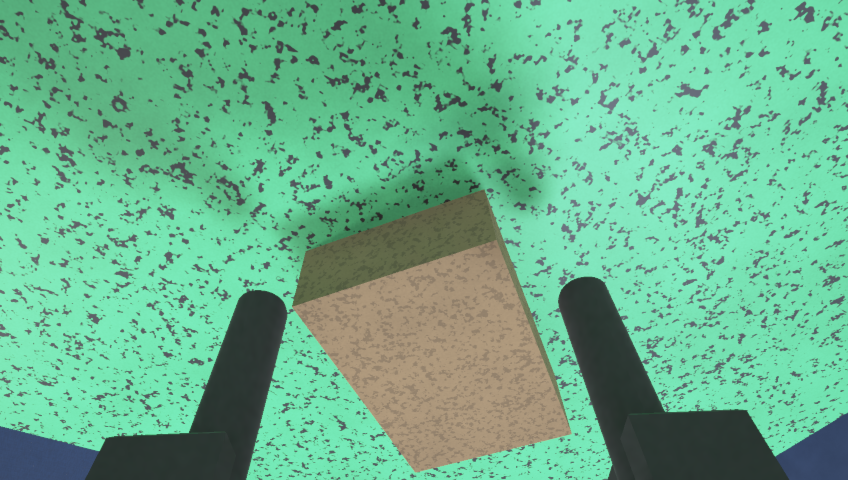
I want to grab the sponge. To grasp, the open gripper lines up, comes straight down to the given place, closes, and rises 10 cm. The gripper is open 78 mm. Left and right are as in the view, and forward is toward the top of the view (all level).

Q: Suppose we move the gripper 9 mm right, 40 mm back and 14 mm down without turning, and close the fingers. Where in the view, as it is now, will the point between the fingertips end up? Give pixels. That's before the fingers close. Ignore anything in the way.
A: (446, 355)

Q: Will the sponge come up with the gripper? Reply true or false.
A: true

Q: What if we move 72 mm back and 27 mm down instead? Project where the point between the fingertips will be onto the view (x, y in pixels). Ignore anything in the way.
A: (421, 384)
